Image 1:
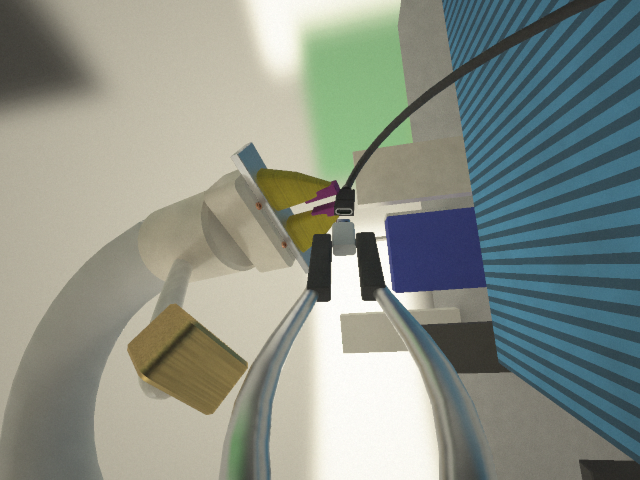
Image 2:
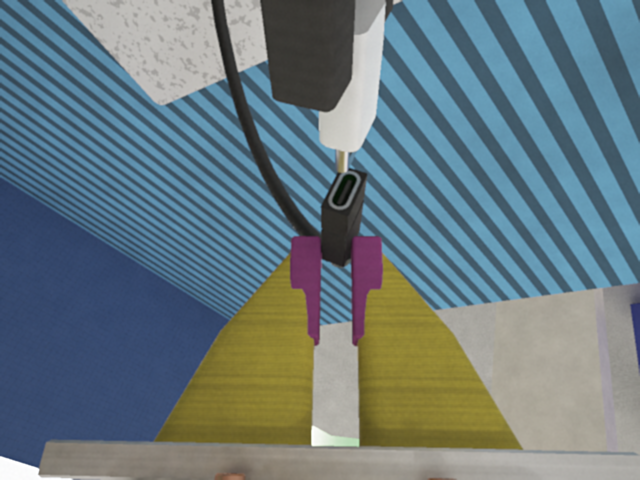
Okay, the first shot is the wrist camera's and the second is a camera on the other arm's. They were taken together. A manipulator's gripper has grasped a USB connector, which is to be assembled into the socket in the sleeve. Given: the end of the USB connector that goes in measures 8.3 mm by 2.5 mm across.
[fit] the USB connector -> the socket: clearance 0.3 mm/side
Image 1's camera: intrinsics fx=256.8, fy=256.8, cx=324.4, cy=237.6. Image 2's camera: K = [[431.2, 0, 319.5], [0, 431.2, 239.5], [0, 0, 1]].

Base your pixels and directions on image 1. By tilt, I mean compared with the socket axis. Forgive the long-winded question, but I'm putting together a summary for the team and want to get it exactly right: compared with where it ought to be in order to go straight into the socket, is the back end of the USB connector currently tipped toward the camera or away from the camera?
Toward
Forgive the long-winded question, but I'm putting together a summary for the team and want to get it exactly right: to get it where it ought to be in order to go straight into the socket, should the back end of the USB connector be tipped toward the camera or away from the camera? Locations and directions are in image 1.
Away
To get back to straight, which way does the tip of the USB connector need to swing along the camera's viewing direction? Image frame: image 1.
Toward the camera
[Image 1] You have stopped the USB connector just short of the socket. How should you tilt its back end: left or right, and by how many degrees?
Left, 5°
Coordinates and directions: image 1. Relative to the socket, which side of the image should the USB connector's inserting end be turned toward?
Right
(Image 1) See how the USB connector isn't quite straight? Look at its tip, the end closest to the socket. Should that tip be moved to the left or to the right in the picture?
Right
